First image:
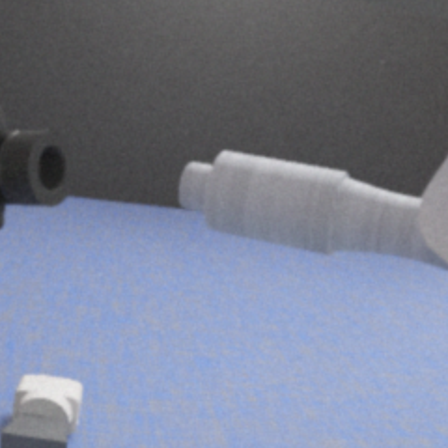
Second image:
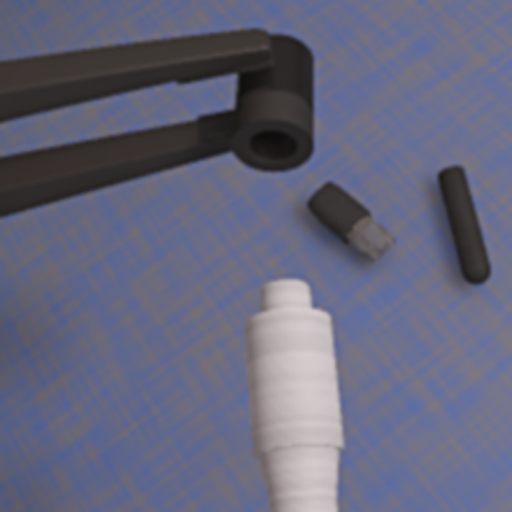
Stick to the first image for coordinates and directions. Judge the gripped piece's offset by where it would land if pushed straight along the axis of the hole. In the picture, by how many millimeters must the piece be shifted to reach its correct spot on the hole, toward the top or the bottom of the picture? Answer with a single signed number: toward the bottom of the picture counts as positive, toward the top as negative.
-3.1 mm
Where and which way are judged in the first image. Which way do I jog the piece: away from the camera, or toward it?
toward
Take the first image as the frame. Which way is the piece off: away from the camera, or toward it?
away
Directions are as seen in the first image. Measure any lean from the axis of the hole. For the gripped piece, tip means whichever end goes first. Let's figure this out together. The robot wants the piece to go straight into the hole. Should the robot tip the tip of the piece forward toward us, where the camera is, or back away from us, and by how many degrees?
Back away from us, 4 degrees.
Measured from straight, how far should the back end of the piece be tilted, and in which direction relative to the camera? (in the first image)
4°, toward the camera
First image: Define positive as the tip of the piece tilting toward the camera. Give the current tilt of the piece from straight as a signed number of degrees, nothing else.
4
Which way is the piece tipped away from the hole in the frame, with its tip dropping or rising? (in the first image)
rising
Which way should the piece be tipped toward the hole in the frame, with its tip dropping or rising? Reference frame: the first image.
dropping
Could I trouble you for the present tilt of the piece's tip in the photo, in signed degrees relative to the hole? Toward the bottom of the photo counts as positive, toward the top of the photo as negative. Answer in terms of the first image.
-10°
